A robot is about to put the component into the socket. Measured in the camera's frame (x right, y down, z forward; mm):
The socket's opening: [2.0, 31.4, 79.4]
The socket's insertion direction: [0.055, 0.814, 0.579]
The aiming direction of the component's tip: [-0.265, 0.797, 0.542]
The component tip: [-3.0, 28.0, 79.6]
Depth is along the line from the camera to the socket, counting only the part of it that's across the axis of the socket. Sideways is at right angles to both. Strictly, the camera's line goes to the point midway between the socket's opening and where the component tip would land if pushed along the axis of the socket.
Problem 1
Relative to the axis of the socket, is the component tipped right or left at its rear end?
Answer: Right
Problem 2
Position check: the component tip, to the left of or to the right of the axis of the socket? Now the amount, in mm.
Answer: Left, 4.6 mm
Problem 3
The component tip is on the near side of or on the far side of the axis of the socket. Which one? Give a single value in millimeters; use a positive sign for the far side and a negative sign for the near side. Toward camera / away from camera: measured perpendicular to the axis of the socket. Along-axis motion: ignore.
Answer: 2.6
